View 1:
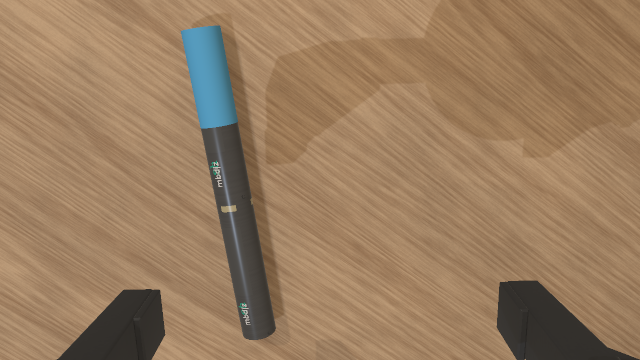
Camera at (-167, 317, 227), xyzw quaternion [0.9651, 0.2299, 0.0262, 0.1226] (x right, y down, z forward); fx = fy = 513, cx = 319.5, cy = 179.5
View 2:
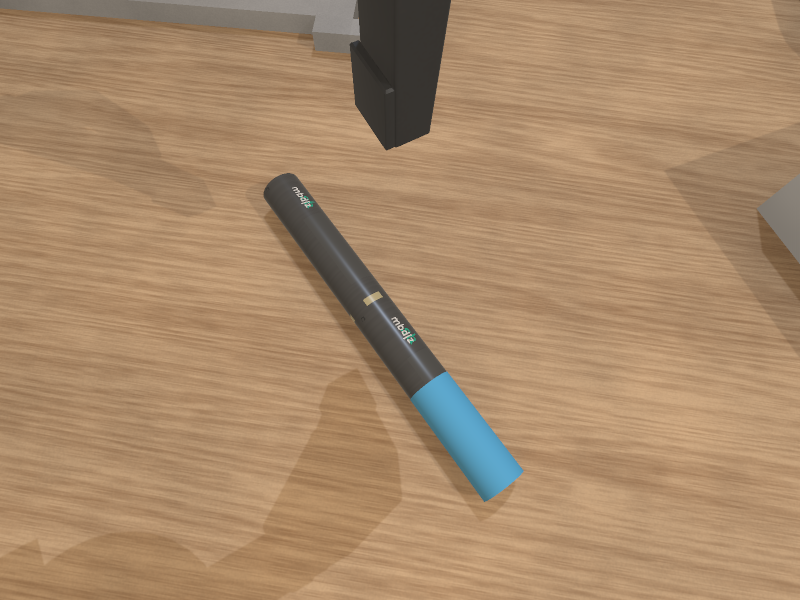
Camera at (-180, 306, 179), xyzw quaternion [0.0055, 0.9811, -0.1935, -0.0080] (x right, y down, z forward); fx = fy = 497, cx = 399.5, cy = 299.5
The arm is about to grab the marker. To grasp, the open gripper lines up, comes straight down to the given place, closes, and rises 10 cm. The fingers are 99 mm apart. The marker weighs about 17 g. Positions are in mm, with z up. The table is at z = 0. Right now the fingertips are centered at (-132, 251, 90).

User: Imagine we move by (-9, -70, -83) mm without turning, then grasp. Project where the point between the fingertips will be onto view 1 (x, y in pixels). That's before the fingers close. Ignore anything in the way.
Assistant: (245, 333)

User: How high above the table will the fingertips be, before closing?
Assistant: 6 mm

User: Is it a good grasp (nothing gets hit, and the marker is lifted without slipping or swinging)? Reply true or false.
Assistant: true
